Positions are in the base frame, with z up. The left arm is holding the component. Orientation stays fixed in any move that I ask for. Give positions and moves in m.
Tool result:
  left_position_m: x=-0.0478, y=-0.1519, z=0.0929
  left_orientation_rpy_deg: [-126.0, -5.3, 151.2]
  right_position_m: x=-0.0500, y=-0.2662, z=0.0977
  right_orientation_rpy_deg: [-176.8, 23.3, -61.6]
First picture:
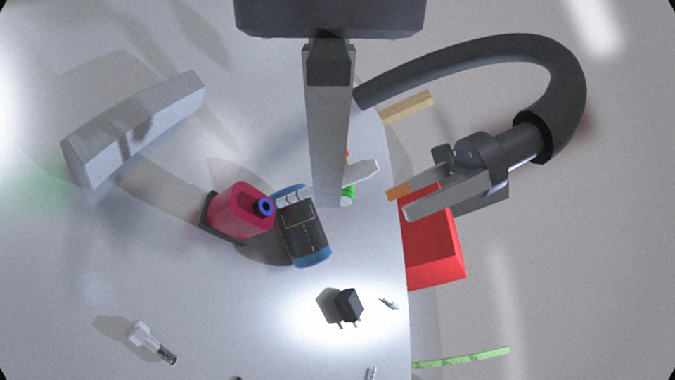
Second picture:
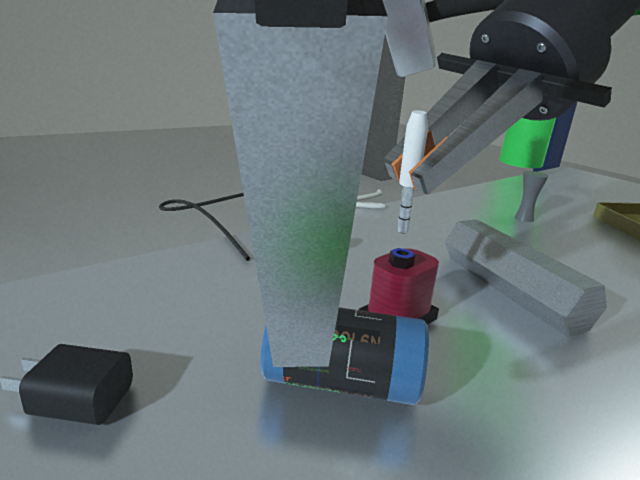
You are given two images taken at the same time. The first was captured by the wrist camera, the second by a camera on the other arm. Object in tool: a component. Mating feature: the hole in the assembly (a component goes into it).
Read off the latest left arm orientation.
[-126.0, -5.3, 151.2]

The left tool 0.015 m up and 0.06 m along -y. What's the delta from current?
x=0.0000, y=-0.0600, z=0.0150
